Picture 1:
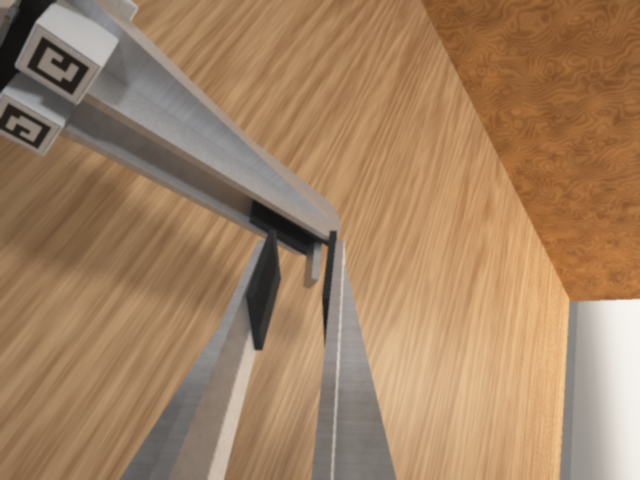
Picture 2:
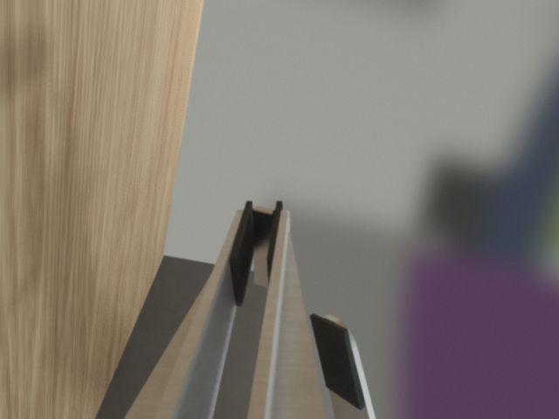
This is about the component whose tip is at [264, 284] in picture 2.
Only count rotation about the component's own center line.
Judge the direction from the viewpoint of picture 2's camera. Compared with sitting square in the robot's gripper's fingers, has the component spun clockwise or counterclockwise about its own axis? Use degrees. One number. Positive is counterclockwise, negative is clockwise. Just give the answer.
-18
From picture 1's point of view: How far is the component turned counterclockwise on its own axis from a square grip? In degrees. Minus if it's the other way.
18
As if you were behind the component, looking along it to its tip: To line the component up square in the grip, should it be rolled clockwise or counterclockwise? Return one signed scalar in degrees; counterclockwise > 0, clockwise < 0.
18
